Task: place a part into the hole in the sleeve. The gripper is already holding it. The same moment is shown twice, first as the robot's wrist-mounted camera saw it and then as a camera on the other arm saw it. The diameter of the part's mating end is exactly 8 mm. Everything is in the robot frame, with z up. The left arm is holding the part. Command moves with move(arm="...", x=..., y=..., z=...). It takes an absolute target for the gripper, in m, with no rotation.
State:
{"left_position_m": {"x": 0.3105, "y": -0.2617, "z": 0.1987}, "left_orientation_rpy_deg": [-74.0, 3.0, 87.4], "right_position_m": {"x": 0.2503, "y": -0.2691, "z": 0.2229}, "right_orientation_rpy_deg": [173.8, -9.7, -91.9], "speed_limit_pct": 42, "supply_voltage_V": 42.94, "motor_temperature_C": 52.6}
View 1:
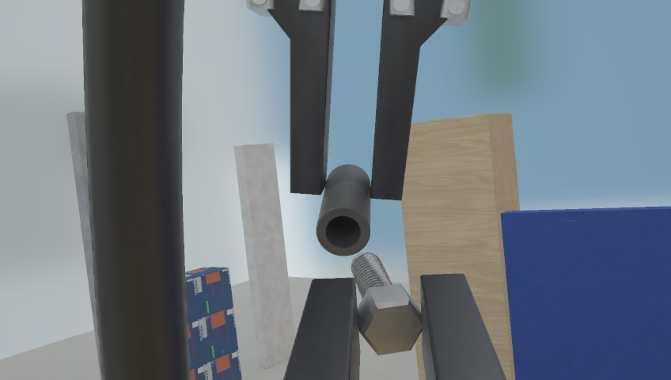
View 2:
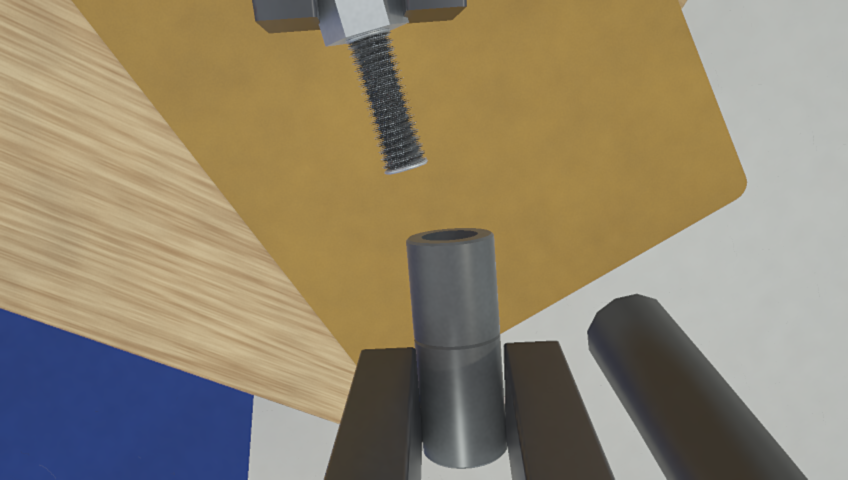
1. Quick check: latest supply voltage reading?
42.94 V

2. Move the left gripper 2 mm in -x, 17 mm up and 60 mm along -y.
move(arm="left", x=0.3085, y=-0.3217, z=0.2157)
